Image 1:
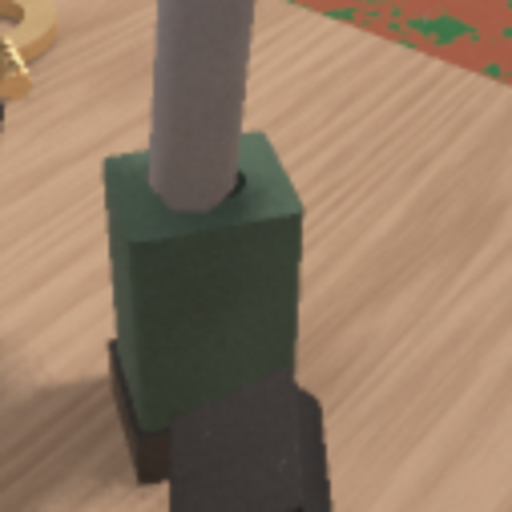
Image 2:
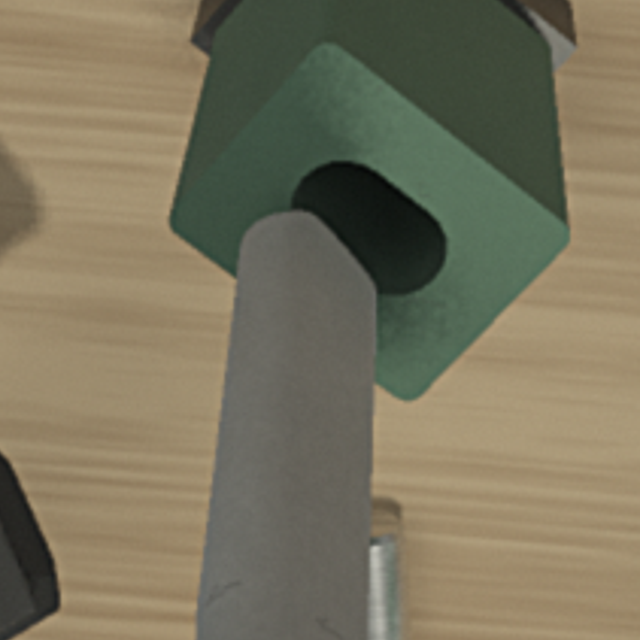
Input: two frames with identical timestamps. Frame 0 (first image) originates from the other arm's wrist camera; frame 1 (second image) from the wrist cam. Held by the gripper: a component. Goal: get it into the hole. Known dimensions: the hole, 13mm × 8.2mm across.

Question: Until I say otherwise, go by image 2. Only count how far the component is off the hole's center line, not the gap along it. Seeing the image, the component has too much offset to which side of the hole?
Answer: The left
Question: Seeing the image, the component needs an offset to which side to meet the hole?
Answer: The right
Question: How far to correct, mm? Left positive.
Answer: -4.2 mm
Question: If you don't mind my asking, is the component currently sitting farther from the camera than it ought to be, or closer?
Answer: farther
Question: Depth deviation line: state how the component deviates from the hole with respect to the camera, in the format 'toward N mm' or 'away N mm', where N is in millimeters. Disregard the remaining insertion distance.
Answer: away 1.9 mm
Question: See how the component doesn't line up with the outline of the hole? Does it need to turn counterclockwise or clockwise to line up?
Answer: counterclockwise
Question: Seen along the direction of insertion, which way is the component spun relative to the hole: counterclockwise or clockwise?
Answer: It's spun clockwise.
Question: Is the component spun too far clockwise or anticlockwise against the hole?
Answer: clockwise
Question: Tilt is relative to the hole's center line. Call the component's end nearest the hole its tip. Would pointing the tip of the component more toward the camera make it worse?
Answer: Yes
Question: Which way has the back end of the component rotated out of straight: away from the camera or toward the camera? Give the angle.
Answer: Away from the camera, 5°
